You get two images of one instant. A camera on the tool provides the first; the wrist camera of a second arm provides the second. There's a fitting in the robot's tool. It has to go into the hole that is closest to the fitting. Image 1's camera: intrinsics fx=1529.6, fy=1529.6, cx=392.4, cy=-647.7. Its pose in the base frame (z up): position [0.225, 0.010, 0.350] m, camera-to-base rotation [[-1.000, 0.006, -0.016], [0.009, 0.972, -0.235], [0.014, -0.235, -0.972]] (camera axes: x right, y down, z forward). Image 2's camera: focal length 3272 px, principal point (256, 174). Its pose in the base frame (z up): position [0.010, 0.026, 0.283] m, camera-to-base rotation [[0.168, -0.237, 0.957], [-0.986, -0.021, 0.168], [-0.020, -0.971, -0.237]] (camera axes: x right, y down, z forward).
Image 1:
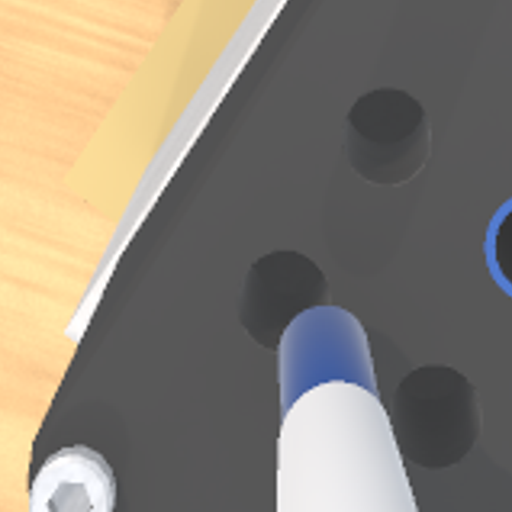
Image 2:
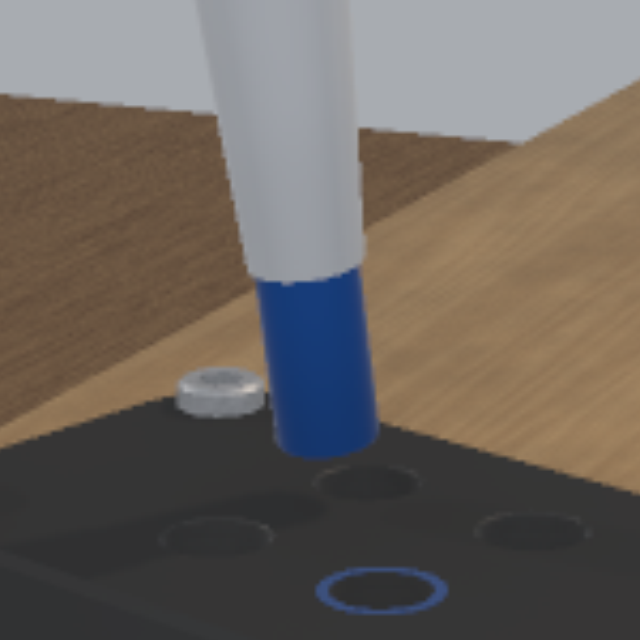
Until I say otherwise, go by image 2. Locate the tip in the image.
(328, 437)

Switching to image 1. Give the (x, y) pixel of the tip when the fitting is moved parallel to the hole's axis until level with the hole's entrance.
(324, 331)

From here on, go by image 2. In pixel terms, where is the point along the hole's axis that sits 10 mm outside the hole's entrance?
(366, 349)

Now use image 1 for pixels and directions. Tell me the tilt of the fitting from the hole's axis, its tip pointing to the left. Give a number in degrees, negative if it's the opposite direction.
+6

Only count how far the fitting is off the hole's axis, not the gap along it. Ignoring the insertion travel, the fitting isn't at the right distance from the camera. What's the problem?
It's too far from the camera.

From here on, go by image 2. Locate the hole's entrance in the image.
(368, 481)

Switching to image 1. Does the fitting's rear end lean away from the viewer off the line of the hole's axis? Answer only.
Yes

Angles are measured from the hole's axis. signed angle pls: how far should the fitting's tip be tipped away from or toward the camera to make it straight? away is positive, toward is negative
+4°

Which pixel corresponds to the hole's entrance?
(284, 301)

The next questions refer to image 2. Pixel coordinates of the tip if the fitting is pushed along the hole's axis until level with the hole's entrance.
(329, 496)

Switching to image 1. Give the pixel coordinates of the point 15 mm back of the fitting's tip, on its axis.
(337, 455)

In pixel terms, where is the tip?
(323, 352)

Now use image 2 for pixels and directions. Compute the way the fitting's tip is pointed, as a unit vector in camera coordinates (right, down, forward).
[0.12, 0.94, 0.31]

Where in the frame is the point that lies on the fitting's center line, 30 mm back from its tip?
(277, 34)

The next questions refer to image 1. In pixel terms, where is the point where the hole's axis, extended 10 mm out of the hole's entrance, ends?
(277, 348)

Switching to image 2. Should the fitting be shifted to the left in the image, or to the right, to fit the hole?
It should be shifted to the right.

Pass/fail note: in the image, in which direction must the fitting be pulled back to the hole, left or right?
Right
